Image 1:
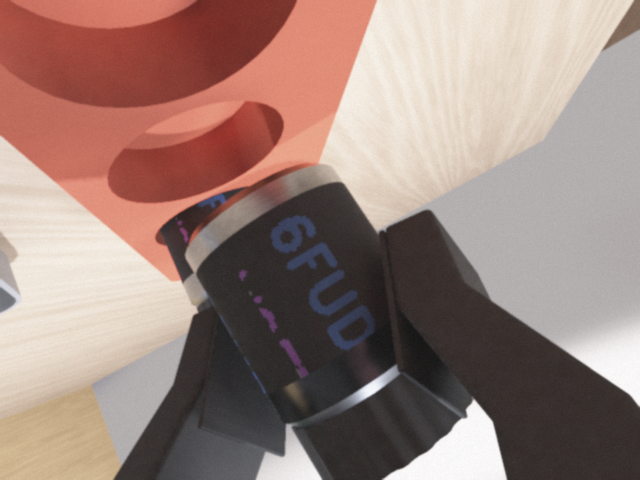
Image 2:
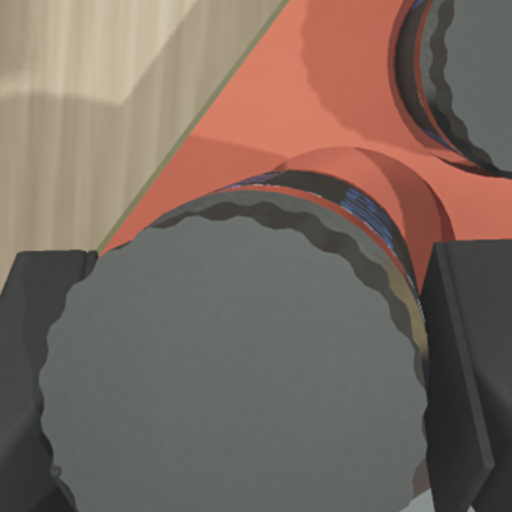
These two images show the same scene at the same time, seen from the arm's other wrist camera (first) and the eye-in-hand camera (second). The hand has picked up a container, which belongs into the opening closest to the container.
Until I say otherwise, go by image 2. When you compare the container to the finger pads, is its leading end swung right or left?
Right
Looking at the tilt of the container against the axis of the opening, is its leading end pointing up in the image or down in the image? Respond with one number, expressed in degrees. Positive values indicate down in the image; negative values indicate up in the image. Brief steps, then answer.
Leading end at (297, 282)
50 mm back along its center line: (231, 396)
If it were straight, that would be at (281, 435)
The difference has a component of 34.6 px up in the image
At about 10.0 px/mm, that's 34.6 / 10.0 = 3.5 mm
Its tail end leans asin(3.5 / 50) = 4° that way, so its leading end points down in the image
=> 4
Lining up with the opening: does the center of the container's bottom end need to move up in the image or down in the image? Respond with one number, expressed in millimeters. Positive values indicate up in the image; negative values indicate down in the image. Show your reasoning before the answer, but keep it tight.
Leading end at (297, 282), opening at (340, 259)
Gap along the axis ≈ 17.5 mm
Pushed straight in, it lands at (299, 255)
Its miss has a component of 3.1 px up in the image
Scale that way ≈ 5.25 px/mm
Offset = 3.1 / 5.25 = 0.6 mm
=> -0.6
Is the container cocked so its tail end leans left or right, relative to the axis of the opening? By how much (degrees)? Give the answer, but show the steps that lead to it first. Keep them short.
Leading end at (297, 282)
50 mm back along its center line: (231, 396)
If it were straight, that would be at (281, 435)
The difference has a component of 50.2 px left
At about 10.73 px/mm, that's 50.2 / 10.73 = 4.7 mm
Its tail end leans asin(4.7 / 50) = 5° that way, so its leading end points right
=> 5° left
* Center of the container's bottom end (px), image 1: (258, 208)
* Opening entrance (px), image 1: (202, 158)
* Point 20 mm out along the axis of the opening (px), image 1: (236, 235)
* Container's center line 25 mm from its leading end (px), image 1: (320, 306)
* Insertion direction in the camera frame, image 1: [-0.43, -0.89, 0.17]
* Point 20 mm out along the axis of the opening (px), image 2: (344, 291)
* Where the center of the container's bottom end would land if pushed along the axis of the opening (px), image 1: (226, 141)
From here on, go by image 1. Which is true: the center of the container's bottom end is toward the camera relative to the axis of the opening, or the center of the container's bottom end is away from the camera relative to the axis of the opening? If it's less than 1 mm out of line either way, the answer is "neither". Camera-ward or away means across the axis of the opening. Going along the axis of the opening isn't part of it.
Toward
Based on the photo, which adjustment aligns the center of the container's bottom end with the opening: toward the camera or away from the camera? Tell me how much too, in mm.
3.4 mm away
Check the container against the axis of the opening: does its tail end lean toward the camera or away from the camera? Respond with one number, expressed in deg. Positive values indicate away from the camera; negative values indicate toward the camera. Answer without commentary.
1
